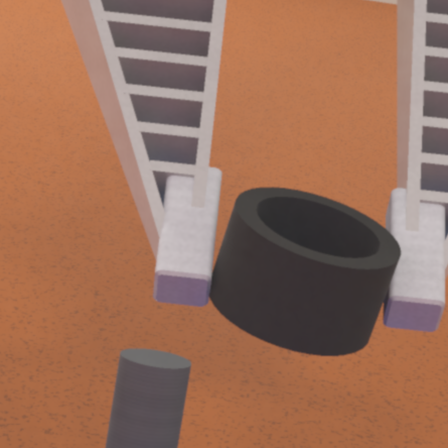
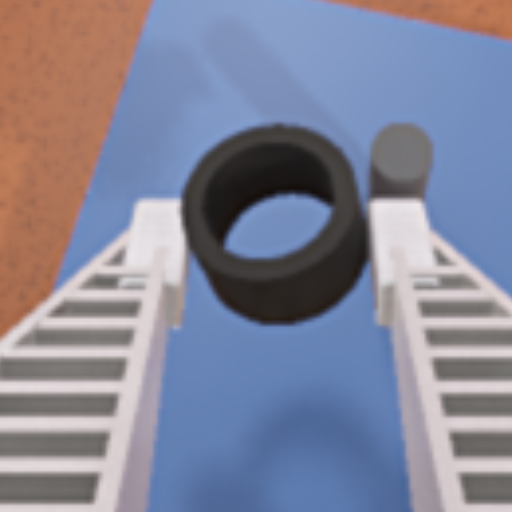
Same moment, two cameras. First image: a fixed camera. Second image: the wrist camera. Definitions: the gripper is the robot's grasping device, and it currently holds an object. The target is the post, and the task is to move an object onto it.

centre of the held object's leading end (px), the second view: x=285, y=249
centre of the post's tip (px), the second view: x=402, y=151
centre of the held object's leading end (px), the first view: x=288, y=312
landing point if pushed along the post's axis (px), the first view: x=281, y=351
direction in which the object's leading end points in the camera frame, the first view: [-0.27, 0.86, 0.42]
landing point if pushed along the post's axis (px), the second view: x=287, y=259
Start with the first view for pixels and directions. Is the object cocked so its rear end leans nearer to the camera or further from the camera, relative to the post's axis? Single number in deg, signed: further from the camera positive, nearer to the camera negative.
-13
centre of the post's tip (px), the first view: x=155, y=358
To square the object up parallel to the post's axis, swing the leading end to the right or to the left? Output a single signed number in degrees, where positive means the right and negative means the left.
+8
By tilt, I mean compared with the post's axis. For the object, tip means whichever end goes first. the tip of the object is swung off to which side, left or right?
left
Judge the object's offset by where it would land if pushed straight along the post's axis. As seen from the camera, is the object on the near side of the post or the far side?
far
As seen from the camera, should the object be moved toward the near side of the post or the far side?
near
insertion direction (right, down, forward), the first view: [-0.16, 0.97, 0.20]
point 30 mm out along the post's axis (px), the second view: x=413, y=73
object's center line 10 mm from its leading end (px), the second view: x=273, y=215
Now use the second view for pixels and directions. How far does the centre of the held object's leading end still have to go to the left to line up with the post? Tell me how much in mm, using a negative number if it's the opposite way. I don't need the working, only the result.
-18.2
